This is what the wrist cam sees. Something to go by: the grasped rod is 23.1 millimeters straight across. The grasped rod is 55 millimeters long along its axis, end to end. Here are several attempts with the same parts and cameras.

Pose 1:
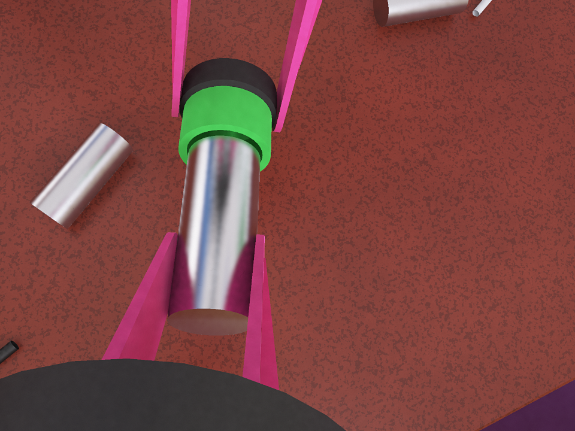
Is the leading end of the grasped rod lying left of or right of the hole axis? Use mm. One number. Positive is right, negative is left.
0.0
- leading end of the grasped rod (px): [224, 158]

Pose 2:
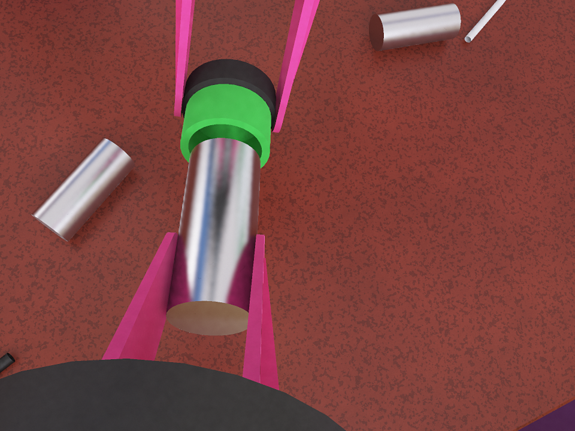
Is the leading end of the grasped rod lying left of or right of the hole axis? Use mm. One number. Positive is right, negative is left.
0.4
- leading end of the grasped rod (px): [225, 162]

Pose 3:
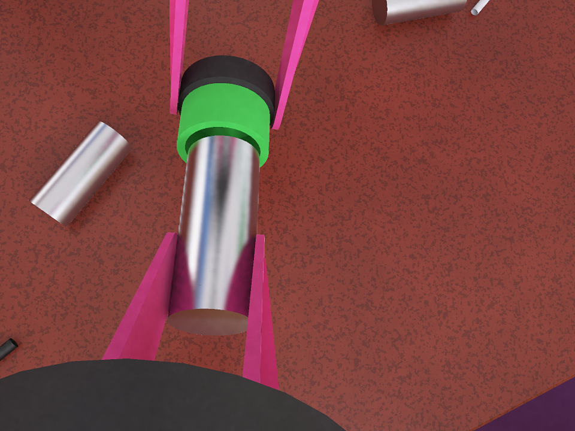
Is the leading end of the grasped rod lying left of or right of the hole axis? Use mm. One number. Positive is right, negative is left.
0.5
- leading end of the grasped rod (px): [224, 157]

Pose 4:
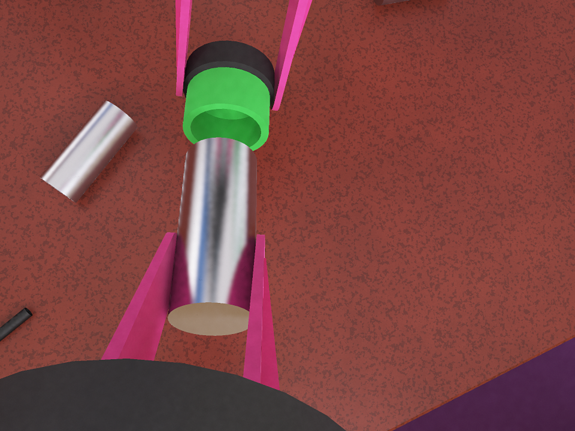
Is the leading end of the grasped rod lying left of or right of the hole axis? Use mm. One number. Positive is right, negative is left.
-0.7
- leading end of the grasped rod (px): [221, 161]

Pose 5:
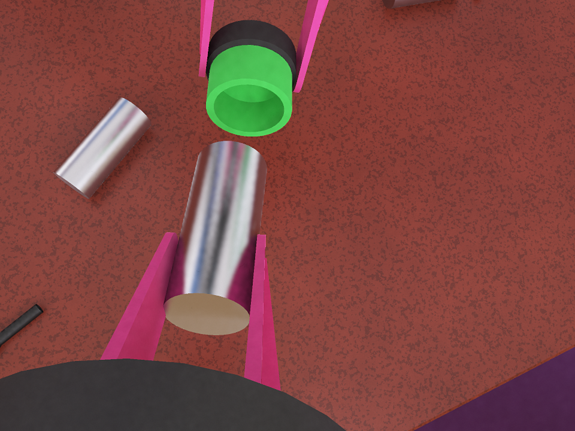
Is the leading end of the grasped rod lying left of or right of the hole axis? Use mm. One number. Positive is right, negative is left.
-4.4
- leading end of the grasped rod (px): [232, 166]

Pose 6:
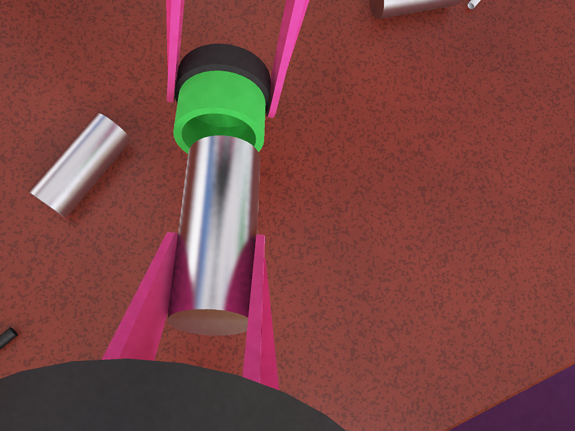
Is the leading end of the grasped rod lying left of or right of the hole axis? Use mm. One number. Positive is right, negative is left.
2.3
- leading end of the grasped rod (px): [224, 157]

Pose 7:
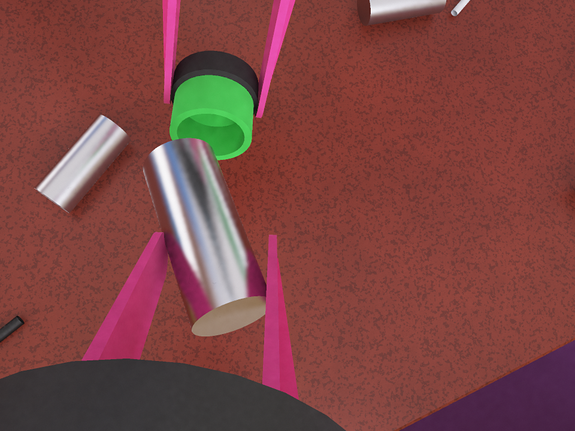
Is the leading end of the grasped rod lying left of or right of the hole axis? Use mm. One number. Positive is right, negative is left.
-9.4
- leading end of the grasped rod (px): [179, 162]

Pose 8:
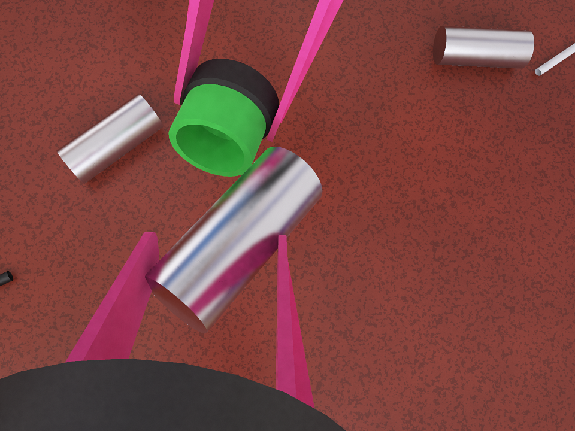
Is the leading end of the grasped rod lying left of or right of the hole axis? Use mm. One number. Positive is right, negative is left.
27.9
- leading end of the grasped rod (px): [292, 175]
